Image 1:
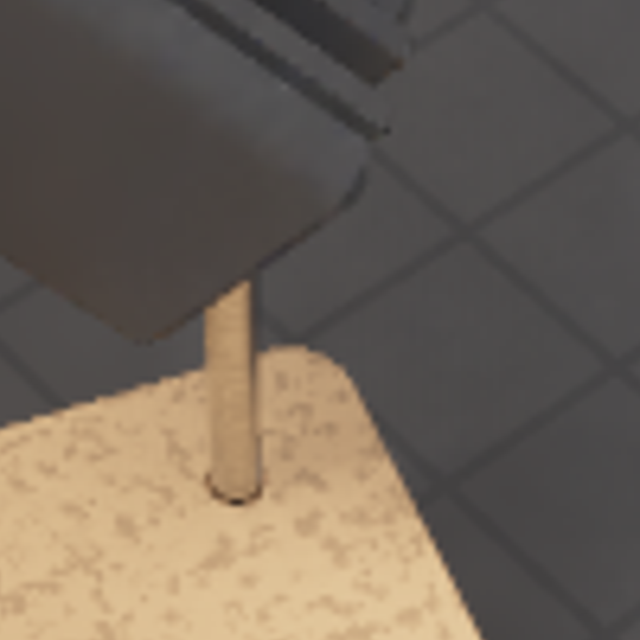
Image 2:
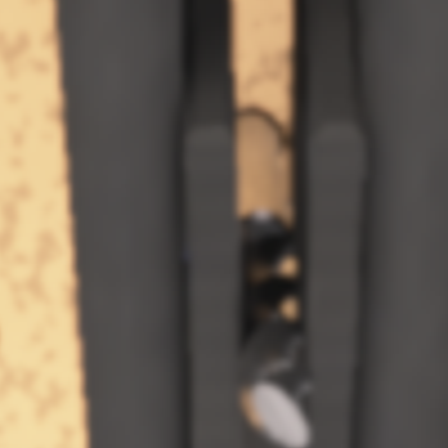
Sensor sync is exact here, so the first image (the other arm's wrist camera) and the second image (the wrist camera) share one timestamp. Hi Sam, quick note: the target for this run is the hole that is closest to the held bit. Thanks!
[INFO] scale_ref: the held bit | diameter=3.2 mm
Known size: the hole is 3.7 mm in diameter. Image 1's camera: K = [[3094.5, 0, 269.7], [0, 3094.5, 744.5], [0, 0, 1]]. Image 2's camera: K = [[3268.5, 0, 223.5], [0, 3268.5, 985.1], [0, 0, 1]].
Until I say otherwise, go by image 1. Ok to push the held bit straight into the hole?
Yes. It's lined up and straight, so push it straight in.
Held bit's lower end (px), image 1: (236, 481)
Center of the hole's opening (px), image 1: (237, 480)
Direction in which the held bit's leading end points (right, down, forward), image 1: [0.00, 0.52, 0.85]
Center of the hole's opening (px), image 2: (253, 141)
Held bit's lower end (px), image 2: (249, 142)
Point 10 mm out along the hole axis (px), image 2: (258, 178)
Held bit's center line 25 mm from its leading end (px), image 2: (261, 242)
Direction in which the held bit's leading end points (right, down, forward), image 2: [-0.01, -0.43, 0.90]
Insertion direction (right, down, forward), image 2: [-0.01, -0.43, 0.90]
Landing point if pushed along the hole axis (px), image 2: (249, 141)
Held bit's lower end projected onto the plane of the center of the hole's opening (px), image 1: (236, 483)
